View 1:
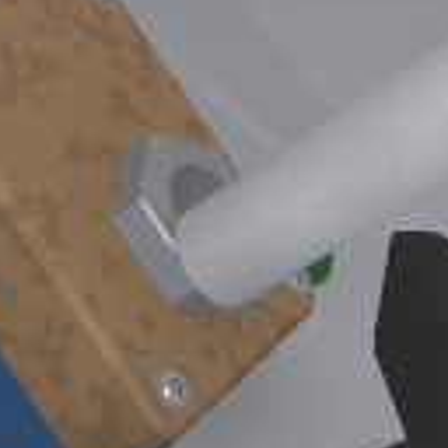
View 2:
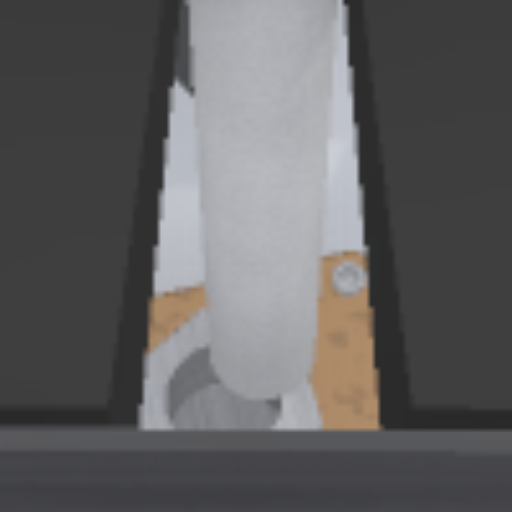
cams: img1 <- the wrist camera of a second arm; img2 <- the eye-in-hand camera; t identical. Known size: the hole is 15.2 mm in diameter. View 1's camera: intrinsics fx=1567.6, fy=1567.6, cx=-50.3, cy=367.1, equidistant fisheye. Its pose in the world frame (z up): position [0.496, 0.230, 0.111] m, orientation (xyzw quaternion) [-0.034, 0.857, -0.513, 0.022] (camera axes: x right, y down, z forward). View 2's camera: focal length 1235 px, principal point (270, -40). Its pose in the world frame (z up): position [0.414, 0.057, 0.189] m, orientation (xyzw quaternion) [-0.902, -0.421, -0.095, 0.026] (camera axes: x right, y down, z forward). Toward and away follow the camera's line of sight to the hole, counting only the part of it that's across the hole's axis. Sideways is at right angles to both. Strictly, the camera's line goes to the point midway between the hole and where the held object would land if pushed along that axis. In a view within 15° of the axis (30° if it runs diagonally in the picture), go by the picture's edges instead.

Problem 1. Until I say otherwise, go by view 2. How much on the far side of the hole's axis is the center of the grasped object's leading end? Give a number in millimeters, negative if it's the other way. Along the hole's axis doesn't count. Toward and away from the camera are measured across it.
6.2
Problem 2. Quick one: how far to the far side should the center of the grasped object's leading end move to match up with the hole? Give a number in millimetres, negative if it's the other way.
-6.2
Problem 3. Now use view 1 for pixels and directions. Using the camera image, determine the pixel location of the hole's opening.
(210, 214)
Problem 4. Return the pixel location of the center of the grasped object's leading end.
(213, 258)
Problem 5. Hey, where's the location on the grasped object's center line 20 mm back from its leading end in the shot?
(328, 187)
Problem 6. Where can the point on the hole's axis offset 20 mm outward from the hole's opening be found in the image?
(321, 142)
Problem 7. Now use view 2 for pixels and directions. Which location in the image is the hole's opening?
(223, 397)
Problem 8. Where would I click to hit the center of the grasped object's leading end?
(262, 349)
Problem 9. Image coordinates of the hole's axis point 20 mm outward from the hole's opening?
(220, 321)
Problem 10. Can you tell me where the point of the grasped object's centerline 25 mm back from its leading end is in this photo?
(262, 248)
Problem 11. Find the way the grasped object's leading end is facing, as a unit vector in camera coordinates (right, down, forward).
[-0.01, 0.71, 0.71]
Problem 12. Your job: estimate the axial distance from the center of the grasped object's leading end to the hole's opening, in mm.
0.6
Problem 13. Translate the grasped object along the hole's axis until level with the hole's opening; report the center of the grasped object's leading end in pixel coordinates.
(262, 351)
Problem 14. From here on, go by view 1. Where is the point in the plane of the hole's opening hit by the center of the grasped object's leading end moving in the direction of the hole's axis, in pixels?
(209, 260)
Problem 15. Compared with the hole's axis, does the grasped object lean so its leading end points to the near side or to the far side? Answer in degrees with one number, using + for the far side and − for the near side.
0
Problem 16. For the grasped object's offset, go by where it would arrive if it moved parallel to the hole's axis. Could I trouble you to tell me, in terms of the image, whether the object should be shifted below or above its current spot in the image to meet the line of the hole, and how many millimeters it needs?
Above, 5.1 mm
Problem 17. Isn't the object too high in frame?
No
